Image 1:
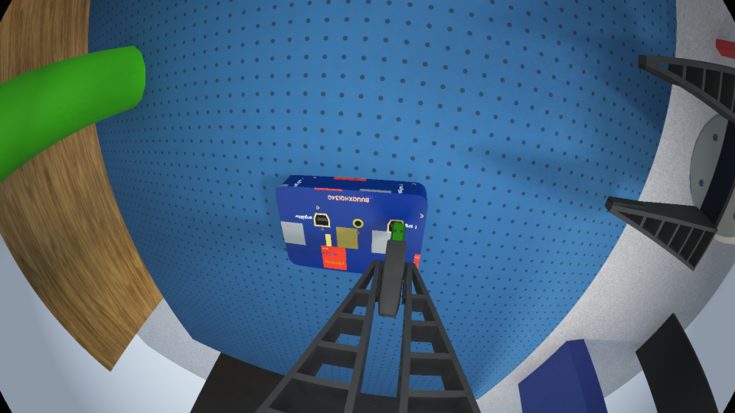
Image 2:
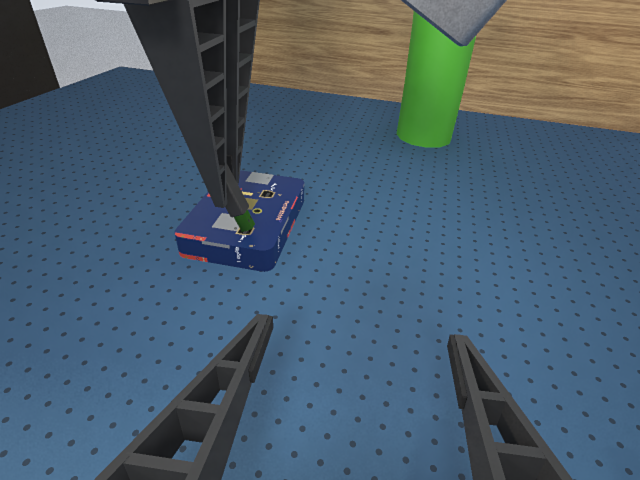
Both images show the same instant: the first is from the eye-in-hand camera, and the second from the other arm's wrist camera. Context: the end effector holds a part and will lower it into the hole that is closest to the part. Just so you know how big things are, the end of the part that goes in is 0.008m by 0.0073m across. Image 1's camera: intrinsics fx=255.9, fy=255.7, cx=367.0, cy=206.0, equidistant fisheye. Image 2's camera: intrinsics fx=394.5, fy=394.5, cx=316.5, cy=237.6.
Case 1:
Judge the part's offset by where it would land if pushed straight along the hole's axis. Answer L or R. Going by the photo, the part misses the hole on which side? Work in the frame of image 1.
R
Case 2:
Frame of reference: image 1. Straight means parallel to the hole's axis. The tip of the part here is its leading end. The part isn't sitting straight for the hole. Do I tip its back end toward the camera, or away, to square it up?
Toward
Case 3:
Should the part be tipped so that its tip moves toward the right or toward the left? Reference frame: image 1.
Its tip should move toward the left.
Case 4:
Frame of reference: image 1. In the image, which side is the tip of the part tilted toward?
Right
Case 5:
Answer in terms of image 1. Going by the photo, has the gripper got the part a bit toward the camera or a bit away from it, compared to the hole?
A bit toward the camera, 3 mm.
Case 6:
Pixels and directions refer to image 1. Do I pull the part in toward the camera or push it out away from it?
Push it out away from the camera, 3 mm.
